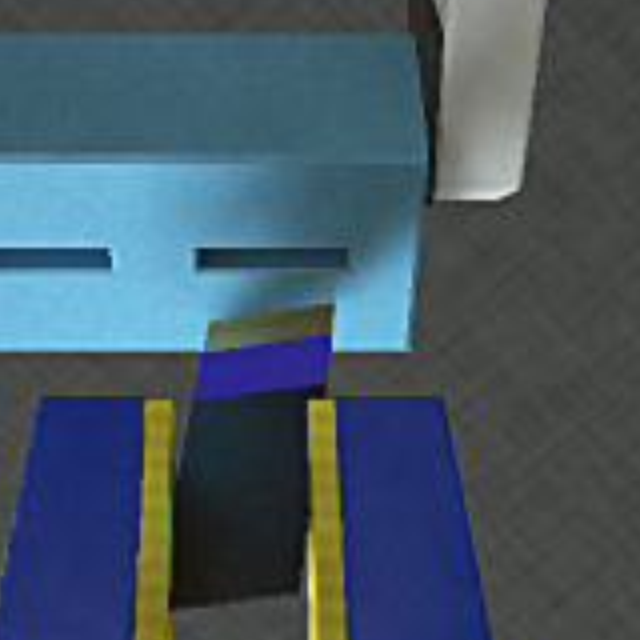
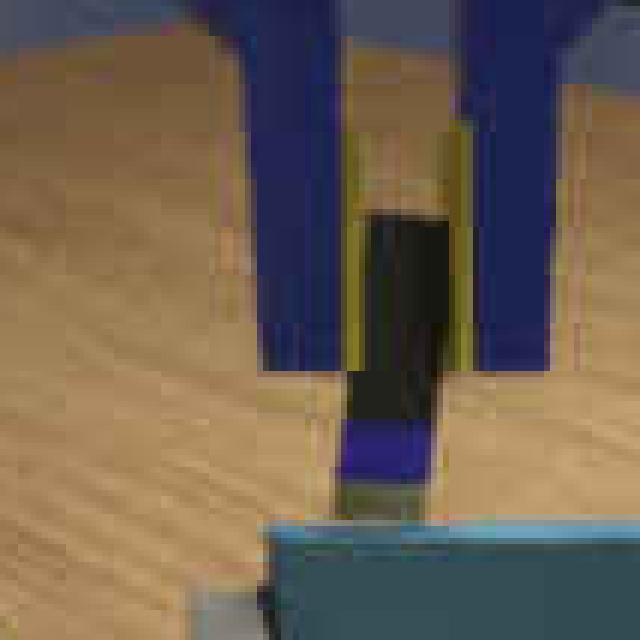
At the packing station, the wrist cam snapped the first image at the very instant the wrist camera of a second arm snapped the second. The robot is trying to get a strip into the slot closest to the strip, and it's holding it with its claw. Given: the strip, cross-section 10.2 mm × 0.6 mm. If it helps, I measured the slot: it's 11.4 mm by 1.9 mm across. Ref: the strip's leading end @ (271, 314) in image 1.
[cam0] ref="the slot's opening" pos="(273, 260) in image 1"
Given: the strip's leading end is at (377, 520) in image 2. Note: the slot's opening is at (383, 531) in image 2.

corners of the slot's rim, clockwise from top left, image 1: (198, 251), (348, 251), (347, 270), (198, 270)
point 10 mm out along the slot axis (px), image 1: (274, 350)
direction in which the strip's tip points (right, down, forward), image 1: [0.11, -0.65, 0.75]
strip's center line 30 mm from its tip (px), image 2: (412, 228)
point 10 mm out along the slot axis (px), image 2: (383, 430)
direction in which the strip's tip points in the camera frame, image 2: [-0.11, 0.99, 0.06]
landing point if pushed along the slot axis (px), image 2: (377, 526)
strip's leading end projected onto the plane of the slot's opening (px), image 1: (271, 309)
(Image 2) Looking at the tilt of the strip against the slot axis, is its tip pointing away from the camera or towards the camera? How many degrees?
away, 4°
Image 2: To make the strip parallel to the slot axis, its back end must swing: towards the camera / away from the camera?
away
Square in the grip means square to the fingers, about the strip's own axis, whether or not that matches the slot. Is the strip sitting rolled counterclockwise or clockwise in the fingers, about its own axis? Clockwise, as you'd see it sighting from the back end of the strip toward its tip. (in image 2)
counterclockwise
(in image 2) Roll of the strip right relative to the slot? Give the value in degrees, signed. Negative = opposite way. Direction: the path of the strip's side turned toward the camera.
16
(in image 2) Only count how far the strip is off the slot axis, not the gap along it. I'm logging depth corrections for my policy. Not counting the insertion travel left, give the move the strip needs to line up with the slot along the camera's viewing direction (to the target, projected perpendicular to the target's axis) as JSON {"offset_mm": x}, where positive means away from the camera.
{"offset_mm": -4.9}
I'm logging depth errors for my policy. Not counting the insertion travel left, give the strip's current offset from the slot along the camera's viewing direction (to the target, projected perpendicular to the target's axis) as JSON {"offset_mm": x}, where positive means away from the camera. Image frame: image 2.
{"offset_mm": 4.9}
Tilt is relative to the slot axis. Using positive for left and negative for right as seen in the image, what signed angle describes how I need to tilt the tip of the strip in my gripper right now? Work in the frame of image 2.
-7°
